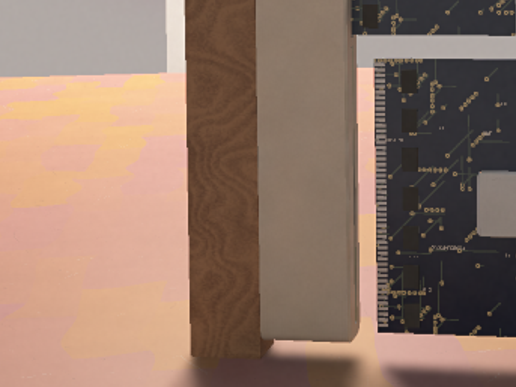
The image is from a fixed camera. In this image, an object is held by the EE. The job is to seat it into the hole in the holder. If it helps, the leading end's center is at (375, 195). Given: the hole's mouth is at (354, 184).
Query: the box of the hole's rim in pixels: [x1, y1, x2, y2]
[351, 47, 357, 321]
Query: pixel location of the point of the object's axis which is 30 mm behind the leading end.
(458, 197)
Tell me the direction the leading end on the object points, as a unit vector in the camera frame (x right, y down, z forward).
[-0.99, 0.01, 0.16]
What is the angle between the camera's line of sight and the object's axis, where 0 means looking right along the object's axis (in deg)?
79°
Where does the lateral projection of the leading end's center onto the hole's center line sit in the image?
(375, 185)
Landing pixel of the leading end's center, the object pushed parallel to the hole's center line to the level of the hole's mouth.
(354, 194)
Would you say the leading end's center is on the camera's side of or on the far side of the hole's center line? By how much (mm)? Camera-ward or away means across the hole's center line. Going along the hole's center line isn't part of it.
Can't tell exactly from this view: probably between 9 mm to the camera's side and 3 mm to the far side. I'd look again from closer, or from another side.
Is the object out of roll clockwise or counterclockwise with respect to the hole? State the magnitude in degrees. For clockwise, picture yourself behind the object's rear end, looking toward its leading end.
clockwise, 1°
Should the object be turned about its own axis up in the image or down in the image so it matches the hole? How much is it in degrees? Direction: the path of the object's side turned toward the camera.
down, 1°
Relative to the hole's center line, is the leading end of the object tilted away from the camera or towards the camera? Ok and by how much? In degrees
0°
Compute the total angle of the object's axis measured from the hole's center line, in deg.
0°
